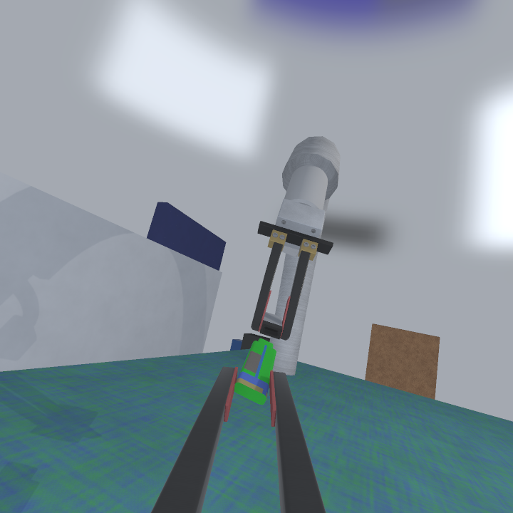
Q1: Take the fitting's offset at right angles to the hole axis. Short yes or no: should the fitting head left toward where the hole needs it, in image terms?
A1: No
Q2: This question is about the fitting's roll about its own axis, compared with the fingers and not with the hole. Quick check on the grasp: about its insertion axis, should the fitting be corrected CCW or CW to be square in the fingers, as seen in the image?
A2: CCW
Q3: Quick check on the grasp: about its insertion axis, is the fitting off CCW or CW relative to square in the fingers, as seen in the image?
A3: CW
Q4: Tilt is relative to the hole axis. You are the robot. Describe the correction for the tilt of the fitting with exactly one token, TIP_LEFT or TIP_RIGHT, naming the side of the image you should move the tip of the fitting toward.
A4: TIP_LEFT
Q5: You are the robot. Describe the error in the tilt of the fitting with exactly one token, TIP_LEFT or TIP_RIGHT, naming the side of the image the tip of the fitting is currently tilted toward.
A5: TIP_RIGHT
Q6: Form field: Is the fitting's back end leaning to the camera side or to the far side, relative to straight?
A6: The back end leans 5° to the far side.
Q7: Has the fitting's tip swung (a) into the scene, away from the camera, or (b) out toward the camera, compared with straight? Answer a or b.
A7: b
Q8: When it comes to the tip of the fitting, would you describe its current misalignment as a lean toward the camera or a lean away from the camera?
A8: Toward
